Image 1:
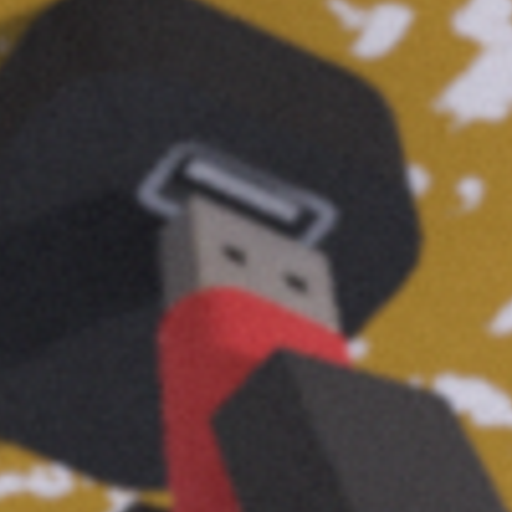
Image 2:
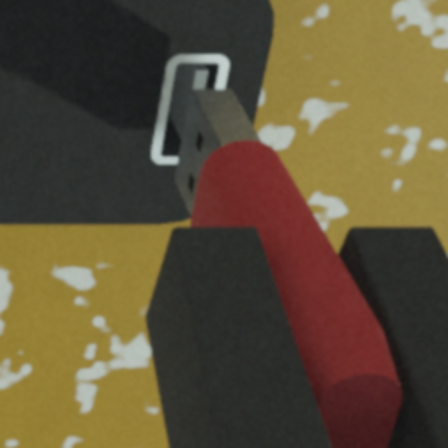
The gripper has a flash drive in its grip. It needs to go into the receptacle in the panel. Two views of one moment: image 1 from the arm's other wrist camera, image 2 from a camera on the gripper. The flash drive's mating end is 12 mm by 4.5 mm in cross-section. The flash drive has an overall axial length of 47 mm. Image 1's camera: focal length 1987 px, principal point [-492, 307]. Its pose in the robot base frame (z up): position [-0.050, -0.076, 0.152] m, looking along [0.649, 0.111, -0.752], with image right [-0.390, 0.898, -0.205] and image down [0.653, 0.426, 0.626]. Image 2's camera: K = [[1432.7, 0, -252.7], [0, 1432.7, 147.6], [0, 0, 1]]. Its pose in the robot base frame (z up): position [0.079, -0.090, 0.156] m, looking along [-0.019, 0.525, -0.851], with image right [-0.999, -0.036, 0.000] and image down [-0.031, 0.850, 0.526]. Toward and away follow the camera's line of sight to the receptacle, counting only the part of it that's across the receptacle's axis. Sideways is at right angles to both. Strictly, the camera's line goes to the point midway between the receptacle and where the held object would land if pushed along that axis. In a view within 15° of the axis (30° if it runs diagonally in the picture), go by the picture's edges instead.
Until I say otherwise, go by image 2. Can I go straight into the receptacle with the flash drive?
Yes. It's lined up and straight, so push it straight in.
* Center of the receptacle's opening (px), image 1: [237, 204]
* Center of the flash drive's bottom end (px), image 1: [242, 244]
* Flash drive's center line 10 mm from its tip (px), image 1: [252, 325]
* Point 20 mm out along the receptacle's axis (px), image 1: [256, 365]
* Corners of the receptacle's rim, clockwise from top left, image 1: [186, 150], [323, 214], [286, 256], [151, 194]
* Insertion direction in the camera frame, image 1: [0.20, -0.63, 0.75]
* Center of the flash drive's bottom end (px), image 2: [202, 135]
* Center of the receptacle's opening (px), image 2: [189, 110]
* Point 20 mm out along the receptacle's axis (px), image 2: [240, 209]
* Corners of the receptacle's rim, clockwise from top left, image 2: [176, 62], [220, 62], [201, 156], [159, 156]
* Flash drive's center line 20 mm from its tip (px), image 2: [256, 239]
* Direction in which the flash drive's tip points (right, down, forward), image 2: [0.00, -0.53, 0.85]
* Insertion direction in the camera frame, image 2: [0.00, -0.53, 0.85]
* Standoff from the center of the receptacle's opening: 5.4 mm
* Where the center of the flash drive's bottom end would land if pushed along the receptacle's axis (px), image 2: [189, 110]
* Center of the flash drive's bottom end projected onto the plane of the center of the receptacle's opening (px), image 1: [237, 204]
